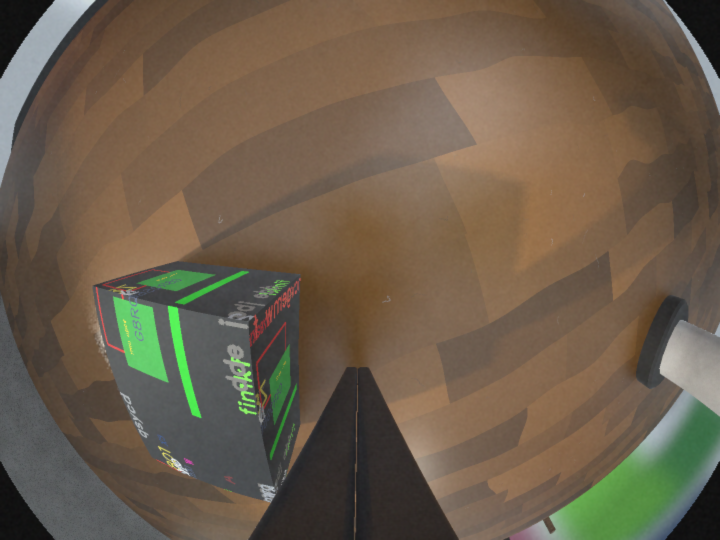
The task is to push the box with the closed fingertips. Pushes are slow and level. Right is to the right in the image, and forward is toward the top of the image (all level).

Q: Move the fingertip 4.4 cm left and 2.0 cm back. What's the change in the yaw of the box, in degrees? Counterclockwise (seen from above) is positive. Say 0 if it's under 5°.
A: -26
